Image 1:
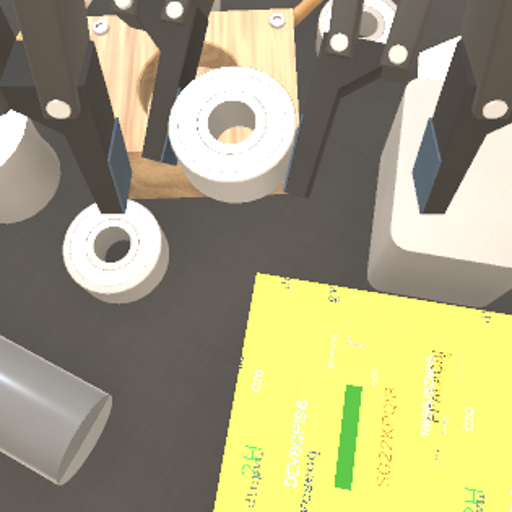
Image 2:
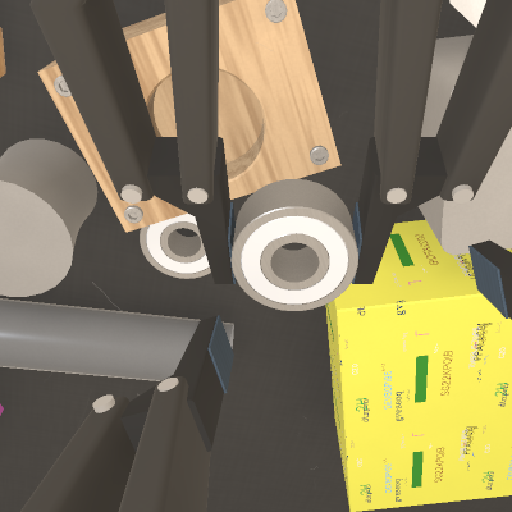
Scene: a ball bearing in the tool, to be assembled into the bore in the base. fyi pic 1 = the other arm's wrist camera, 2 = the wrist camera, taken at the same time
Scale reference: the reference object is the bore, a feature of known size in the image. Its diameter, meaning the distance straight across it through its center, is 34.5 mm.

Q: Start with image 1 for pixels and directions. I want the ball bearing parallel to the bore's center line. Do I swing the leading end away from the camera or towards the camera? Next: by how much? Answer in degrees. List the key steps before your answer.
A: Leading end at (238, 146)
10 mm back along its center line: (234, 131)
If it were straight, that would be at (236, 130)
The difference has a component of 0.6 px towards the camera
At about 3.31 px/mm, that's 0.6 / 3.31 = 0.2 mm
Its tail end leans asin(0.2 / 10) = 1° that way, so its leading end points away from the camera
Answer: towards, 1°
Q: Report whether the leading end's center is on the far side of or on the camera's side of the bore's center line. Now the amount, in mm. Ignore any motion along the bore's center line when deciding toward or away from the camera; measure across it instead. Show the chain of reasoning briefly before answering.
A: Image 1: leading end at (238, 146), bore at (190, 85)
Image 2: leading end at (293, 231), bore at (205, 129)
Let g be the gap along the axis, d the offset away from image 1's camera, and s the offset to the right in image 1
s ≈ 10.6 mm
In image 1 it looks -19.7 mm out along the axis: 0.53 g + 0.84 d - 0.04 s = -19.7
In image 2 it looks 21.0 mm out along the axis: 0.33 g - 0.67 d - 0.67 s = 21.0
Solving: g = 16.9 mm, d = -33.6 mm
Answer: camera's side, 33.6 mm
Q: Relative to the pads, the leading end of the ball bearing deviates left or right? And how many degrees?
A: 0°
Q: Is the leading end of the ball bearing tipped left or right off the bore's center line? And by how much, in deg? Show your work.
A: Leading end at (238, 146)
10 mm back along its center line: (234, 131)
If it were straight, that would be at (236, 130)
The difference has a component of 2.1 px left
At about 3.71 px/mm, that's 2.1 / 3.71 = 0.6 mm
Its tail end leans asin(0.6 / 10) = 3° that way, so its leading end points right
Answer: right, 3°
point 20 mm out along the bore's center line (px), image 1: (182, 49)
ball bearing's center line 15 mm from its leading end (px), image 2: (294, 261)
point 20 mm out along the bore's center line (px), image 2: (198, 154)
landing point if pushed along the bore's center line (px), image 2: (290, 205)
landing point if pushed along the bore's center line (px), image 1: (241, 171)
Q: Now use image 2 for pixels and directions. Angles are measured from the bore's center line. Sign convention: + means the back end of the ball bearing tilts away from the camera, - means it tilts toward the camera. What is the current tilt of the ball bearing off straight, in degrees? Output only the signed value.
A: +2
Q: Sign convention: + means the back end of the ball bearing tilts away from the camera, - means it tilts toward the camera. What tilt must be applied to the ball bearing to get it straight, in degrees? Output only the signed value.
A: -2
